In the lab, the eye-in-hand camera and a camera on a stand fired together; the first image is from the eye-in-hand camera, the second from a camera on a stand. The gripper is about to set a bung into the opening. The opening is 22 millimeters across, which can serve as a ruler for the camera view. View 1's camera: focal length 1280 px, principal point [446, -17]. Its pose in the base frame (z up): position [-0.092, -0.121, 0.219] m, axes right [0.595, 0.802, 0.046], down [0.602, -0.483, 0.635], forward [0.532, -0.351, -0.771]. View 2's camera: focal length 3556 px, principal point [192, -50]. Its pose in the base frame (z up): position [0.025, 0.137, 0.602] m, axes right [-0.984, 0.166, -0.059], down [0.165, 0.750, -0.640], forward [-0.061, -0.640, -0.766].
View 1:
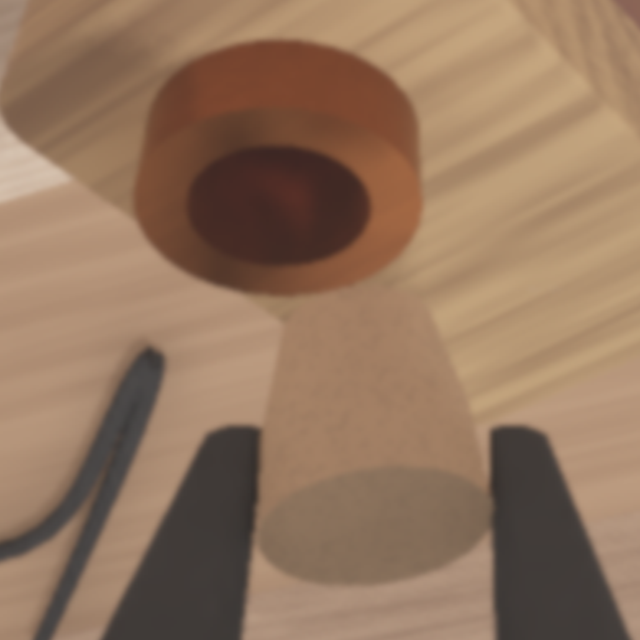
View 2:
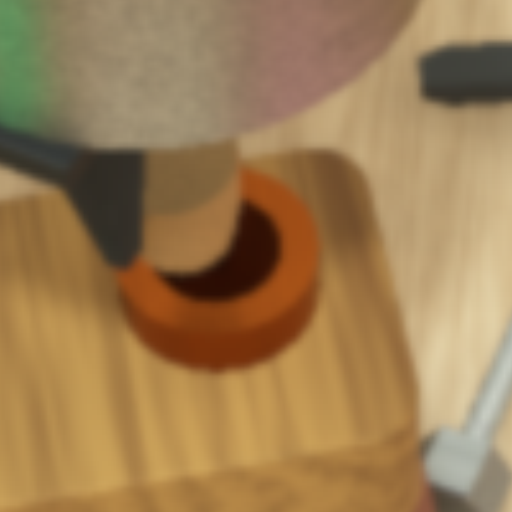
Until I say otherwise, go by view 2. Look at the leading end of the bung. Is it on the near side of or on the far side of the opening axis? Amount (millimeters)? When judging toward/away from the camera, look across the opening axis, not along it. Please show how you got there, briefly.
View 2: leading end at [182, 228], opening at [216, 248]
View 1: leading end at [358, 333], opening at [279, 208]
Let g be the gap along the axis, d the offset away from view 2's camera, and s the offset to the right in view 2
s ≈ -5.2 mm
In view 2 it looks 3.7 mm out along the axis: 0.58 g + 0.82 d + 0.01 s = 3.7
In view 1 it looks 9.5 mm across the axis (right is positive): -0.78 d - 0.63 s = 9.5
Solving: g = 17.8 mm, d = -8.0 mm
Final answer: 8.0 mm to the near side
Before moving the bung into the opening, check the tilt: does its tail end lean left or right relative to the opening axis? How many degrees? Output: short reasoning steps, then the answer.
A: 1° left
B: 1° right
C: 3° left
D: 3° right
Leading end at [182, 228]
20 mm back along its center line: [168, 161]
If it were straight, that would be at [174, 153]
The difference has a component of 6.1 px left
At about 6.41 px/mm, that's 6.1 / 6.41 = 1.0 mm
Its tail end leans asin(1.0 / 20) = 3° that way, so its leading end points right
Final answer: C
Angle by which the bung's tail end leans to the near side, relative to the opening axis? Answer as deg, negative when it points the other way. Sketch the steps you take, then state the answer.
Leading end at [182, 228]
20 mm back along its center line: [168, 161]
If it were straight, that would be at [174, 153]
The difference has a component of 7.4 px to the near side
At about 5.15 px/mm, that's 7.4 / 5.15 = 1.4 mm
Its tail end leans asin(1.4 / 20) = 4° that way, so its leading end points to the far side
Final answer: 4
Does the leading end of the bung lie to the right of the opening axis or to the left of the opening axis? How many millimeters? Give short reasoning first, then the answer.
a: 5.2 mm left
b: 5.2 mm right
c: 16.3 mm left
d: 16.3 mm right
Leading end at [182, 228], opening at [216, 248]
Gap along the axis ≈ 17.8 mm
Pushed straight in, it lands at [188, 291]
Its miss has a component of 31.4 px left
Scale that way ≈ 6.06 px/mm
Offset = 31.4 / 6.06 = 5.2 mm
Final answer: a
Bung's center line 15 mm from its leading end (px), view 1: [370, 459]
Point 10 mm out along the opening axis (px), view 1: [274, 276]
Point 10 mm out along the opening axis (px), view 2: [212, 213]
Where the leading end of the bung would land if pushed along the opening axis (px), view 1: [359, 207]
